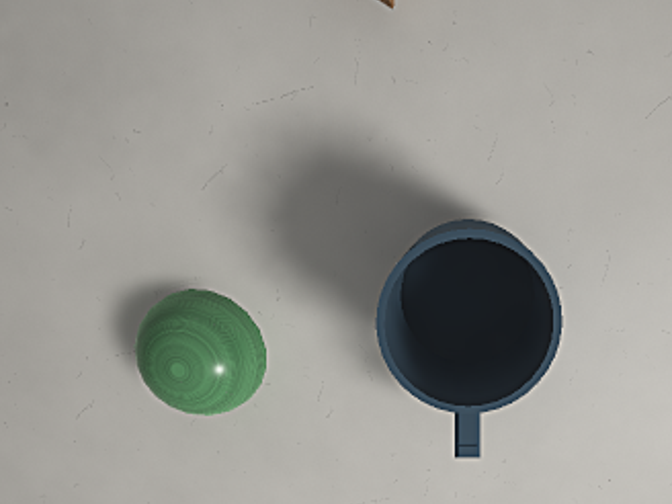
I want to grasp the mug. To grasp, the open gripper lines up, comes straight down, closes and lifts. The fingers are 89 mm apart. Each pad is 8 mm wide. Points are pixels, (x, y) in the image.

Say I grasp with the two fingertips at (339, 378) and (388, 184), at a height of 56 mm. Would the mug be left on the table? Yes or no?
Yes
